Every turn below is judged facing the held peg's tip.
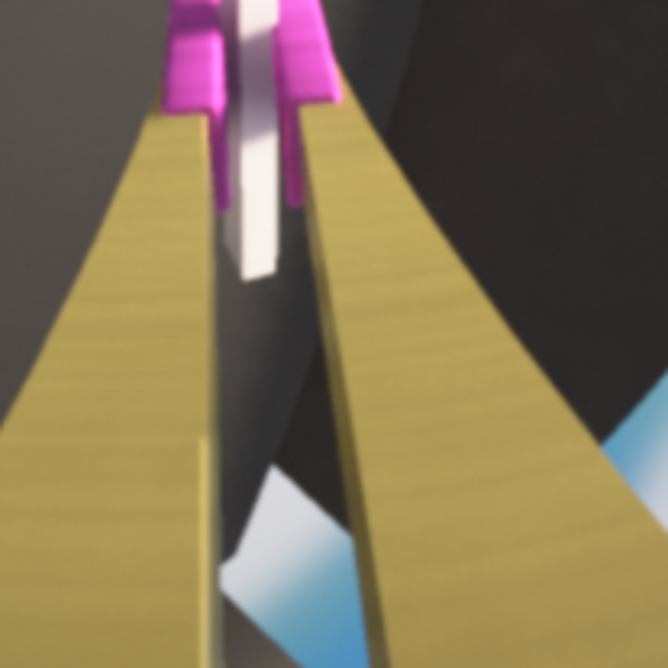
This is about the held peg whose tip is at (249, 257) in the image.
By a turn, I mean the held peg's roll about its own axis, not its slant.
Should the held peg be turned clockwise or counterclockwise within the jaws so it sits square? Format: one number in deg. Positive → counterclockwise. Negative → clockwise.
18
